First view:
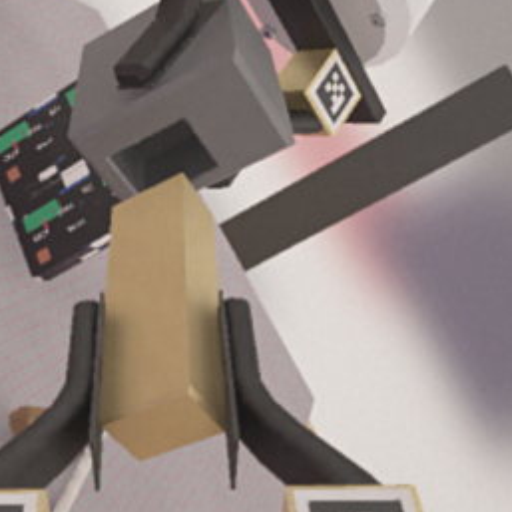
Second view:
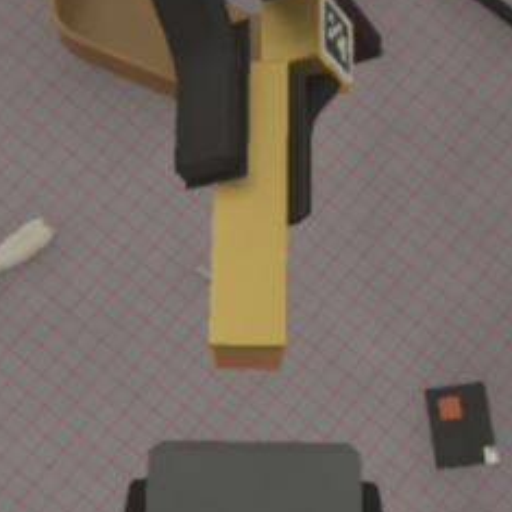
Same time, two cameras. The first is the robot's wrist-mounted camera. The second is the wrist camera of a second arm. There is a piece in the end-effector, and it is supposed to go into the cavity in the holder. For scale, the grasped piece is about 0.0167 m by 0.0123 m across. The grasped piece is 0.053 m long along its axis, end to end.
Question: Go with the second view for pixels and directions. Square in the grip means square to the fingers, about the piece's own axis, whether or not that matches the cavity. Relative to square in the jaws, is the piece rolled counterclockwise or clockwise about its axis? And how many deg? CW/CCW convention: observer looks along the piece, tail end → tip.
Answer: counterclockwise, 31 deg
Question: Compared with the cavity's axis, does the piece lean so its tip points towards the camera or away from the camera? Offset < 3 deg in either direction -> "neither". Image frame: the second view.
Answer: neither
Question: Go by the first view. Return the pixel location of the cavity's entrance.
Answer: (163, 163)
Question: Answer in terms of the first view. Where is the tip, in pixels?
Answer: (162, 208)
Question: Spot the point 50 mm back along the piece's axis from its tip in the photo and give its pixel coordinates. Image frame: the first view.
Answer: (162, 413)
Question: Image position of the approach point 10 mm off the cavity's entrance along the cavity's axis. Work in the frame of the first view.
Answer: (164, 190)
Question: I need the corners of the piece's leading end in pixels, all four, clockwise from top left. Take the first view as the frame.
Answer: (117, 205), (181, 174), (207, 210), (145, 239)
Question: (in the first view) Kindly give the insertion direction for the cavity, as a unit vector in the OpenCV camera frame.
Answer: [0.01, -0.59, 0.81]
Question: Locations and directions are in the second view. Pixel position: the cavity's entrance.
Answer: (241, 457)
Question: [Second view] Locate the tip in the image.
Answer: (247, 360)
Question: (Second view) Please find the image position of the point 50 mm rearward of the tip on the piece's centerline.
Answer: (252, 97)
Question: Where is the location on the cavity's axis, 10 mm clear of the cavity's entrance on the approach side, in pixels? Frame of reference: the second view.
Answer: (243, 398)
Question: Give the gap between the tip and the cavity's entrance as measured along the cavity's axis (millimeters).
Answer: 17 mm
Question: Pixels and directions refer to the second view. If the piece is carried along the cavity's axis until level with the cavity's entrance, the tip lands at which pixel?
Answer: (245, 457)
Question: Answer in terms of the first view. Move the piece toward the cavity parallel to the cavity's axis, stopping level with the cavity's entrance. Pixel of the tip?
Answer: (162, 161)
